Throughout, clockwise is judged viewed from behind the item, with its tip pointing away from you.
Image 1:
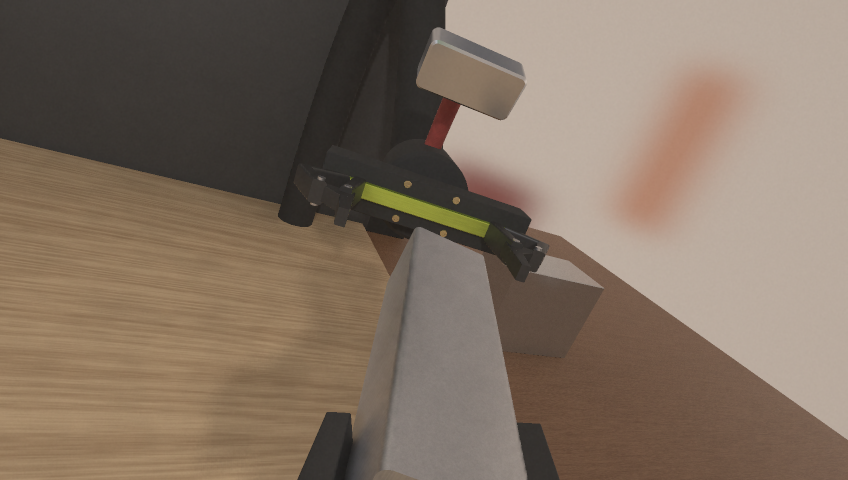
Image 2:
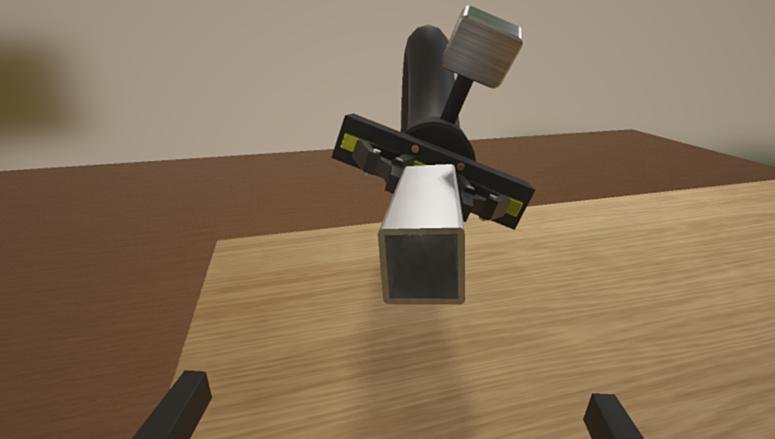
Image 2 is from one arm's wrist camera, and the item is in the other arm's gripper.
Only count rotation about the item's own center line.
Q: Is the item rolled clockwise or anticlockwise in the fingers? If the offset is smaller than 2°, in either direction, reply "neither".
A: clockwise

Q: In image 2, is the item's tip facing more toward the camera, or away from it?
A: toward

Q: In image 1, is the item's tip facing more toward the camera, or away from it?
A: away

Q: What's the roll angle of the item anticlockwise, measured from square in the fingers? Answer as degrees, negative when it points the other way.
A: -24
